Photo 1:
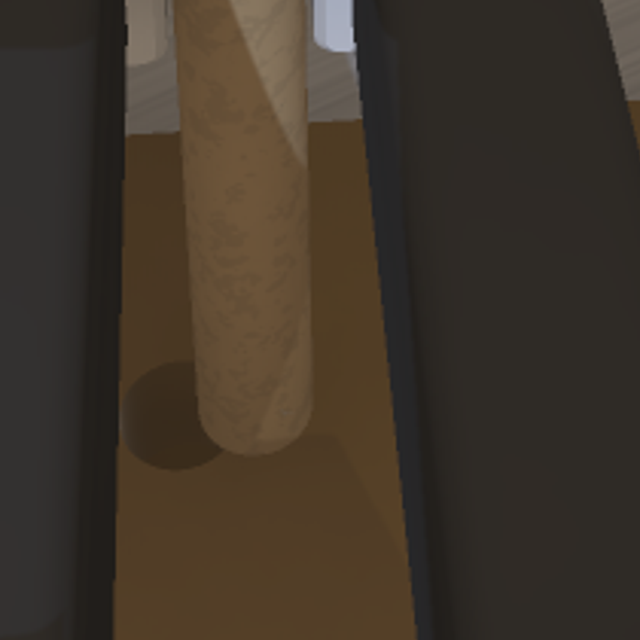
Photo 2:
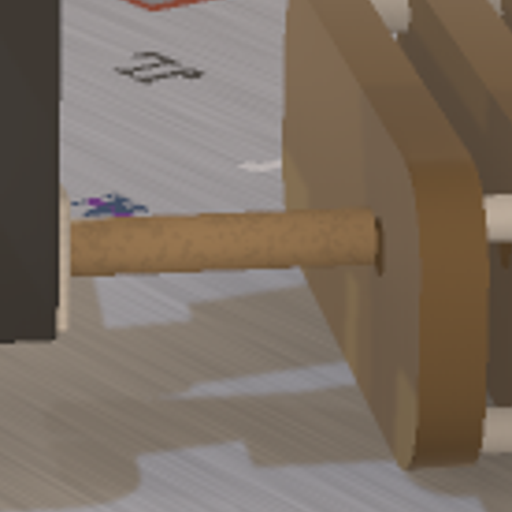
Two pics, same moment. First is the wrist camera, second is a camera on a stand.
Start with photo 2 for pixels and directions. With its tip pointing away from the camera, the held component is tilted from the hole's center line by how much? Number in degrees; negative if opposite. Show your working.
If it were straight, the held component would be seen about 80° from end-on
It's seen about 80° from end-on
Its back end leans 80 - 80 = 0°
So: 0
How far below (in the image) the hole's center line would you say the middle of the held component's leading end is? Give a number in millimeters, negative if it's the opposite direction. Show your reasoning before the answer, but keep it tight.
Tip at (370, 235), hole at (379, 246)
Gap along the axis ≈ 0.1 mm
Pushed straight in, it lands at (372, 235)
Its miss has a component of 11.1 px toward the top of the picture
Scale that way ≈ 8.82 px/mm
Offset = 11.1 / 8.82 = 1.3 mm
So: -1.3
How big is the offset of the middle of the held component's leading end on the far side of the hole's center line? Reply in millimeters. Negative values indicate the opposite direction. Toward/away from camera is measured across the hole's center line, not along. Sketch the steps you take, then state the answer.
Photo 2: tip at (370, 235), hole at (379, 246)
Photo 1: tip at (255, 403), hole at (180, 414)
Let g be the gap along the axis, d the offset away from photo 2's camera, and s the offset downward in photo 2
s ≈ -1.3 mm
In photo 2 it looks 0.9 mm out along the axis: 0.98 g + 0.18 d = 0.9
In photo 1 it looks 4.3 mm across the axis (right is positive): 0.96 d - 0.28 s = 4.3
Solving: g = 0.2 mm, d = 4.1 mm
So: 4.1
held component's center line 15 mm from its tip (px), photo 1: (248, 226)
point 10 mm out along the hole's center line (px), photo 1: (172, 298)
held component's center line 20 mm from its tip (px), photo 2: (201, 242)
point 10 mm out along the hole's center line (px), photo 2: (294, 250)
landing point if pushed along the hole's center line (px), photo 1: (255, 405)
